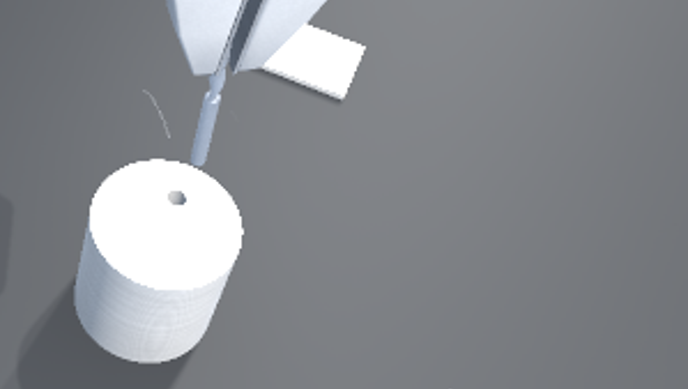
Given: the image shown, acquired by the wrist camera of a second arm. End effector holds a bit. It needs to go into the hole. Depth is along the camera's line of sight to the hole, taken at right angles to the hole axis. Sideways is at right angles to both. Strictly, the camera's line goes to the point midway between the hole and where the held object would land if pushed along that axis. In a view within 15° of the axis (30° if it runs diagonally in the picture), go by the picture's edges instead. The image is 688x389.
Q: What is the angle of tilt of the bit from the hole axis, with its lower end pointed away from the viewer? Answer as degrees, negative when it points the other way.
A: -1
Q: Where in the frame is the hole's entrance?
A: x=176, y=198
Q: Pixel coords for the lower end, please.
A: x=197, y=161
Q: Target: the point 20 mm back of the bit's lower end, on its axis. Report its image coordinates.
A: x=209, y=111
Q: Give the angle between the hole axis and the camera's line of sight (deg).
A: 35
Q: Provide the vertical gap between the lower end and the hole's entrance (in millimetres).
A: 17
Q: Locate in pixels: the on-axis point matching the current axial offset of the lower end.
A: x=188, y=160
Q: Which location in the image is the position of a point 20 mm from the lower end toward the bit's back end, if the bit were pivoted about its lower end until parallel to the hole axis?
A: x=213, y=113
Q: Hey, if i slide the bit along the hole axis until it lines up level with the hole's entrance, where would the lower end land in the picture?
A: x=185, y=198
